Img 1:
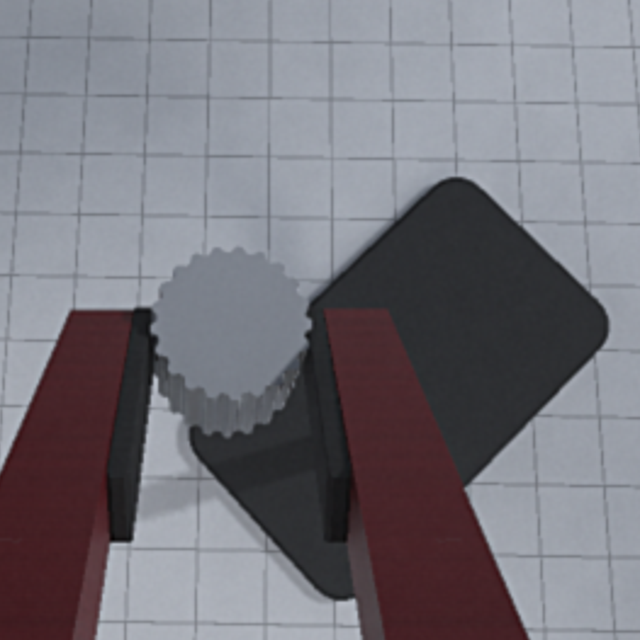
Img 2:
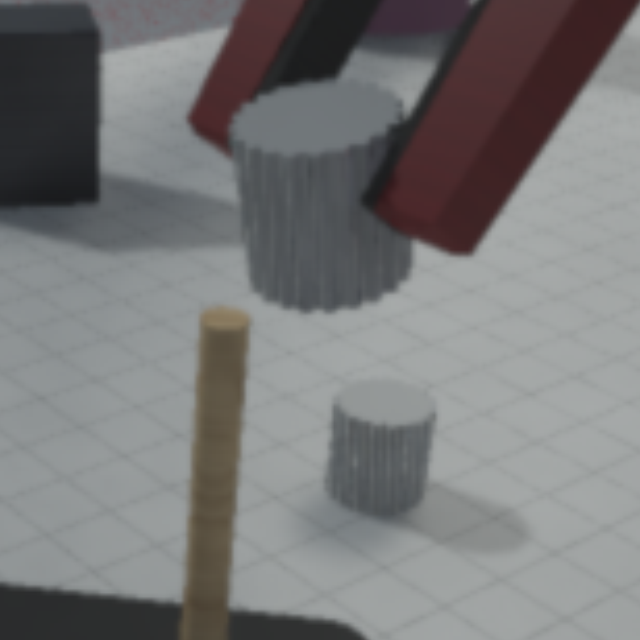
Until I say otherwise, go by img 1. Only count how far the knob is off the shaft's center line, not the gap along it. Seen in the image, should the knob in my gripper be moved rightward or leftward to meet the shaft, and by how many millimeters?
Rightward, 24.4 mm
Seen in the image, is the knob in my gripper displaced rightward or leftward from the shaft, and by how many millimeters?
Leftward, 24.4 mm
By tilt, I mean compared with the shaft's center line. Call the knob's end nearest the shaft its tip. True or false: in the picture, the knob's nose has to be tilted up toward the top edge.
True
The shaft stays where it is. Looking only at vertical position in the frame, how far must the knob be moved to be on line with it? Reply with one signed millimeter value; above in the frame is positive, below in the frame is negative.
-8.2 mm
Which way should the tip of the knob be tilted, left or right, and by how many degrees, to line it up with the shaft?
Right, 3 degrees
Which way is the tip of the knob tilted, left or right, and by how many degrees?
Left, 3 degrees
